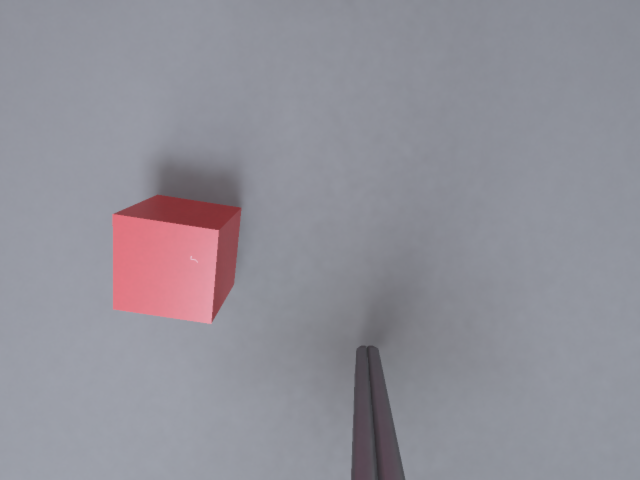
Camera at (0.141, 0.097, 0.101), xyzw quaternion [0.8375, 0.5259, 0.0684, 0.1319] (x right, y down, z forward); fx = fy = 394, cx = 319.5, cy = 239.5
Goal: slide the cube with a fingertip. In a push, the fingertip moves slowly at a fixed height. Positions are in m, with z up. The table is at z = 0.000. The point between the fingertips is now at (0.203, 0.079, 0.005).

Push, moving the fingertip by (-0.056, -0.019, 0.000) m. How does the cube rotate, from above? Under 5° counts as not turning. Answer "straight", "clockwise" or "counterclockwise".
counterclockwise
